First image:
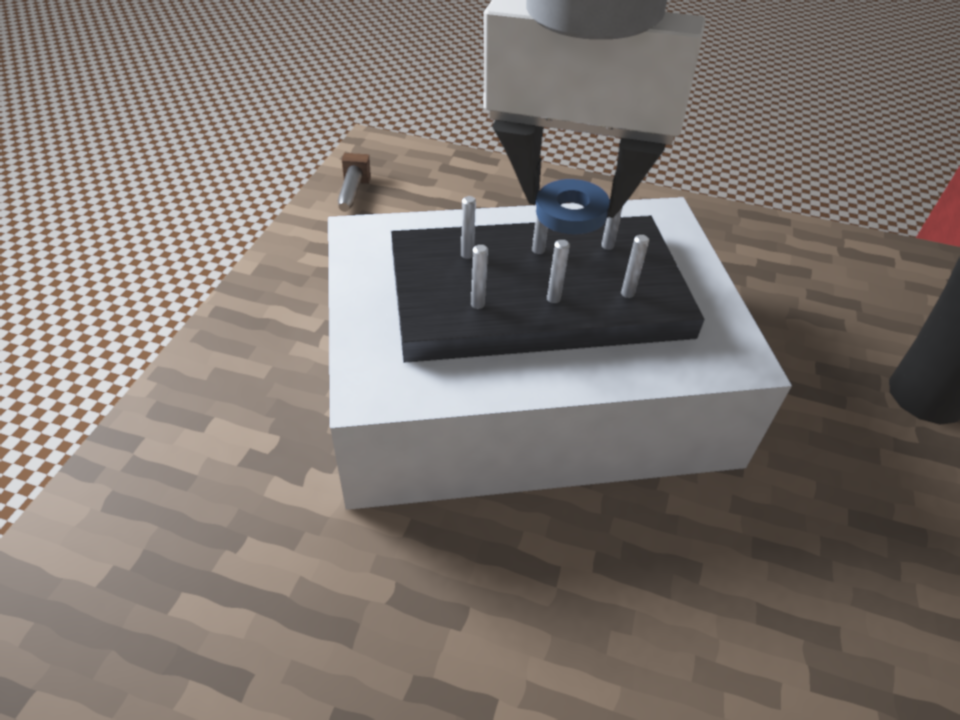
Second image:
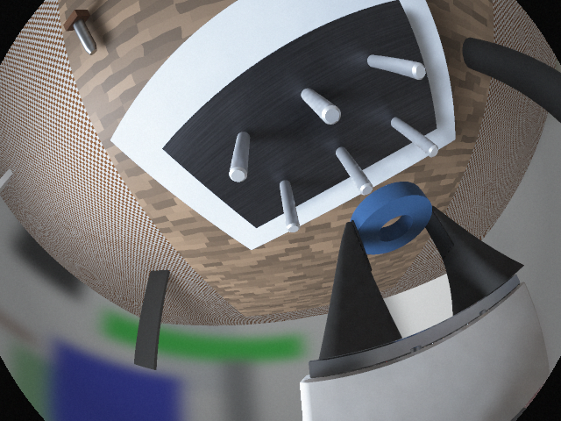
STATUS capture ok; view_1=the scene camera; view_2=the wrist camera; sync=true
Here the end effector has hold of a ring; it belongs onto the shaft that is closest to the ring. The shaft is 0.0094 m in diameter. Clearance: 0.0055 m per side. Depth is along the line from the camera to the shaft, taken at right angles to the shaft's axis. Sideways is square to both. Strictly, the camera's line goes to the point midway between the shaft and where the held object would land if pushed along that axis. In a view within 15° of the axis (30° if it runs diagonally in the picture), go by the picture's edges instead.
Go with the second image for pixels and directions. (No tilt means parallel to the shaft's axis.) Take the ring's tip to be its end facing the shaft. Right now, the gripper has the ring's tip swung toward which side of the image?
Right

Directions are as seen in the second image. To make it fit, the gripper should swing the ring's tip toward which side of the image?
Left

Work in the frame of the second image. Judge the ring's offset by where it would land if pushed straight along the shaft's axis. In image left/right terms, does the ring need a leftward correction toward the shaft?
Yes
